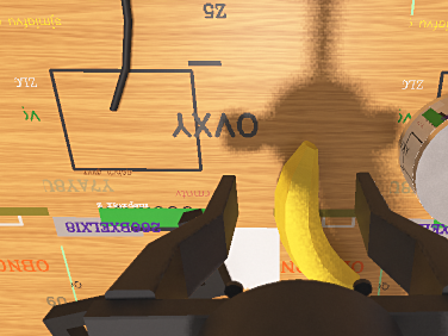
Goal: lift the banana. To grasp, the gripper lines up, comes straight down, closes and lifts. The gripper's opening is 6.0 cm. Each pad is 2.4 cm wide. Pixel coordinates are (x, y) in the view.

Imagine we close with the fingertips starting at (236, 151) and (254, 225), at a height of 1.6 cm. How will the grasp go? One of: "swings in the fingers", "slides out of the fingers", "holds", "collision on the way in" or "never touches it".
never touches it
